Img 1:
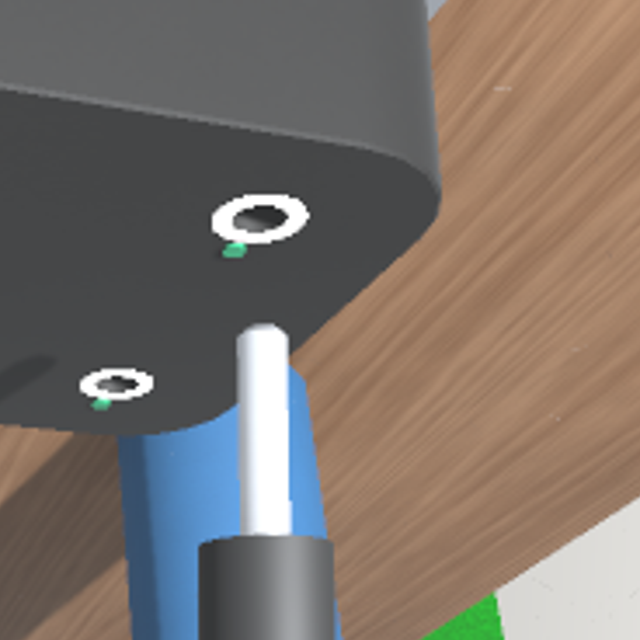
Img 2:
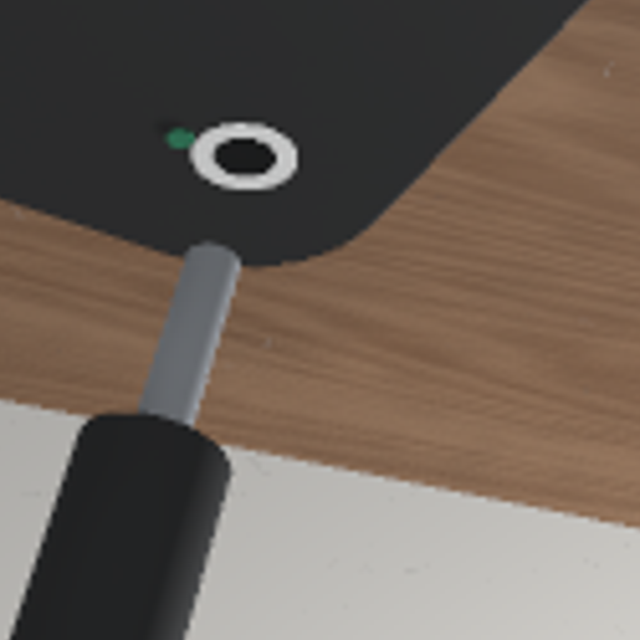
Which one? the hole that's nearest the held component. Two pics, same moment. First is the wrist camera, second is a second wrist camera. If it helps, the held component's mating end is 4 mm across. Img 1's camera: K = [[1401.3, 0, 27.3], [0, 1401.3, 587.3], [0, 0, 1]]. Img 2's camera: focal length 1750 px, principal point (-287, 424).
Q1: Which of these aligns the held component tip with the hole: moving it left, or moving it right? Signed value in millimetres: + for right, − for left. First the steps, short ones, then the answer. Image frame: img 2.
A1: Tip at (215, 255), hole at (244, 157)
Gap along the axis ≈ 9.6 mm
Pushed straight in, it lands at (231, 154)
Its miss has a component of 13.4 px left
Scale that way ≈ 13.5 px/mm
Offset = 13.4 / 13.5 = 1.0 mm
Answer: 1.0

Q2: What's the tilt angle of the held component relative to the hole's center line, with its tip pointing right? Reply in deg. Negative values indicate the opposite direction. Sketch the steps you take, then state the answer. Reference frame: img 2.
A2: Tip at (215, 255)
30 mm back along its center line: (107, 604)
If it were straight, that would be at (157, 618)
The difference has a component of 51.4 px left
At about 15.46 px/mm, that's 51.4 / 15.46 = 3.3 mm
Its rear end leans asin(3.3 / 30) = 6° that way, so its tip points right
Answer: 6
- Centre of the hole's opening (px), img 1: (259, 219)
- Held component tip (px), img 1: (261, 330)
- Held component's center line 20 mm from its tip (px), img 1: (265, 570)
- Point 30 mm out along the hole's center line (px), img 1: (275, 566)
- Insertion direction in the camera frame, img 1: [0.00, -0.97, 0.25]
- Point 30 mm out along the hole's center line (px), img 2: (192, 496)
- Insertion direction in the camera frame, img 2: [0.26, -0.85, 0.46]
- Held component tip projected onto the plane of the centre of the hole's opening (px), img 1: (256, 225)

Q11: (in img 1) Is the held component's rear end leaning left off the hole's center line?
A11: Yes

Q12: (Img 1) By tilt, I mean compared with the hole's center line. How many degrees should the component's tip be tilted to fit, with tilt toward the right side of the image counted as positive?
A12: -2°
